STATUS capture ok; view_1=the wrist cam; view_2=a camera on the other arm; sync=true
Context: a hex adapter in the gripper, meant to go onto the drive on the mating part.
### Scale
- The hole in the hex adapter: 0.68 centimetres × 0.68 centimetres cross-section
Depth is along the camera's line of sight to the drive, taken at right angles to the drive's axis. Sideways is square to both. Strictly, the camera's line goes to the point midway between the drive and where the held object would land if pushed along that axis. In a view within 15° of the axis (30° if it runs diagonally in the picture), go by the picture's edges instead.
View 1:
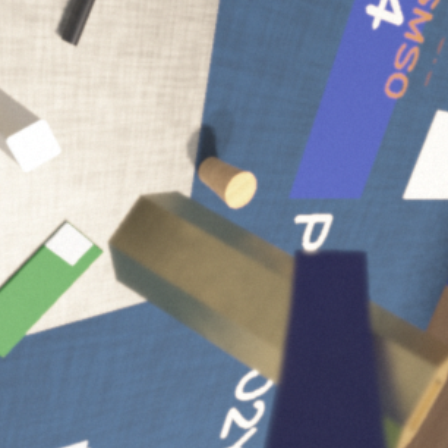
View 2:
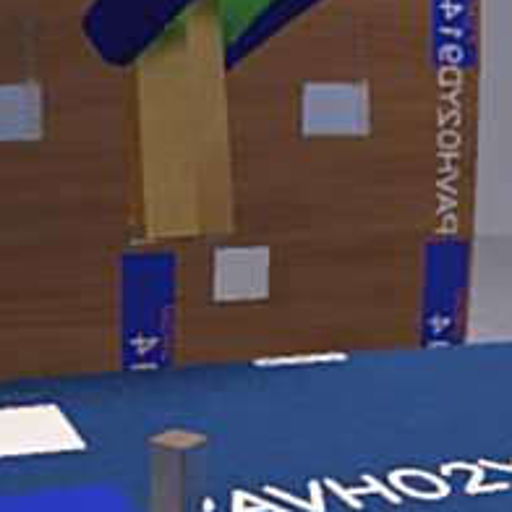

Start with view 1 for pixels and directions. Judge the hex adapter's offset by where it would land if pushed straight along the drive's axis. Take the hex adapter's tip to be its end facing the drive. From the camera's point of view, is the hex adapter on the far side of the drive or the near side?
The far side

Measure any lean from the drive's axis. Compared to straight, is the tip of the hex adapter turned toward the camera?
Yes

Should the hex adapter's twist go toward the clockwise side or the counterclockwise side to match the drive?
clockwise

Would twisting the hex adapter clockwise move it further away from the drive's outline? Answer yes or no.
No
